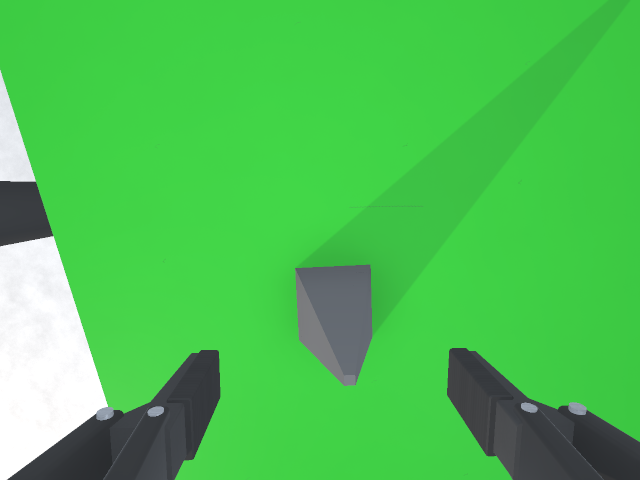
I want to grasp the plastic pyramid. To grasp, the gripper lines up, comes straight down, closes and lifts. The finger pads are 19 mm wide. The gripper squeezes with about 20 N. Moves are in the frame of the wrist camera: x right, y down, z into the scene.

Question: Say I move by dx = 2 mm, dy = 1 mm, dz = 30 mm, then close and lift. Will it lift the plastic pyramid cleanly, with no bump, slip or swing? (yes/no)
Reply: yes

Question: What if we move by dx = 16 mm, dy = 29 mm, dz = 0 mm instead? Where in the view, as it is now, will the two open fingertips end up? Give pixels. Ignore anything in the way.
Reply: (257, 441) and (485, 438)

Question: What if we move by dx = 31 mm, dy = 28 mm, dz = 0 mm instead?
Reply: (292, 440) and (519, 437)

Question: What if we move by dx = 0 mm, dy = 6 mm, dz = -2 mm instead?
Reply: (218, 390) and (449, 388)

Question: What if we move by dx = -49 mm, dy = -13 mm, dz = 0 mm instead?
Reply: (106, 343) and (335, 341)
